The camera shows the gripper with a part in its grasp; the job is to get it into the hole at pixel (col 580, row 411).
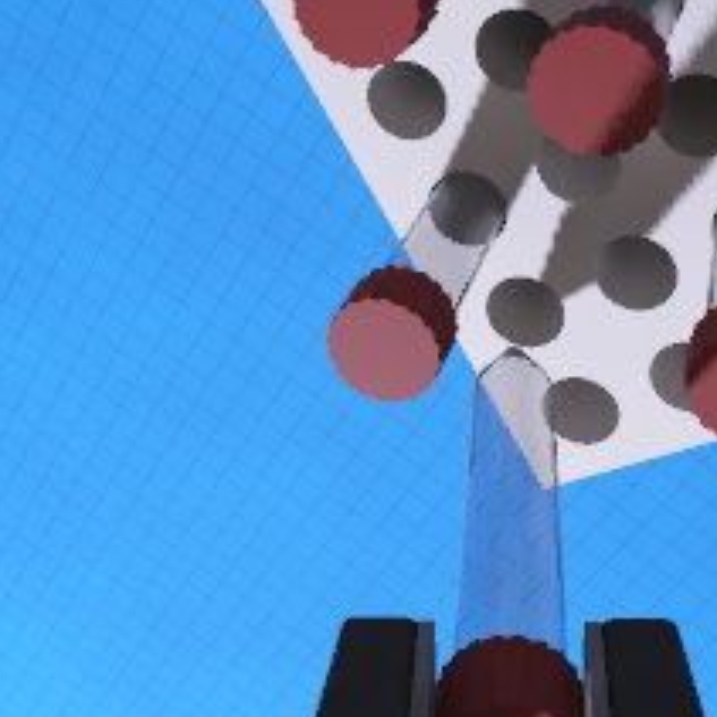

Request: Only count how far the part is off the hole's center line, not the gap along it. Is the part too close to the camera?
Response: Yes.
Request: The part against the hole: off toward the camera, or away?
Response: toward the camera
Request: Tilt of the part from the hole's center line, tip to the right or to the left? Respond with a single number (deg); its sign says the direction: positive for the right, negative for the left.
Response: -11
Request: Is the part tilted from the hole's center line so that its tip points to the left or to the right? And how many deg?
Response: Left, 11°
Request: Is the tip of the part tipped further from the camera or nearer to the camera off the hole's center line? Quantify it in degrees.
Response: Further, 6°
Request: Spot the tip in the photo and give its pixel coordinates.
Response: (513, 354)
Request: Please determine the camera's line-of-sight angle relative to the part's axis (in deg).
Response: 31°
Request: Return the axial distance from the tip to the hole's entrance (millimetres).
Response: 7.4 mm
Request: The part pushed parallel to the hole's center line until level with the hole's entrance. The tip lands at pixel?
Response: (522, 333)
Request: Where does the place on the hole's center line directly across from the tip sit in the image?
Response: (573, 435)
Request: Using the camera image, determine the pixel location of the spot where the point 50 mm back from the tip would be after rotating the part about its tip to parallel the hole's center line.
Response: (437, 548)
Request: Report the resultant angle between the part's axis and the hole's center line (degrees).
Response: 13°
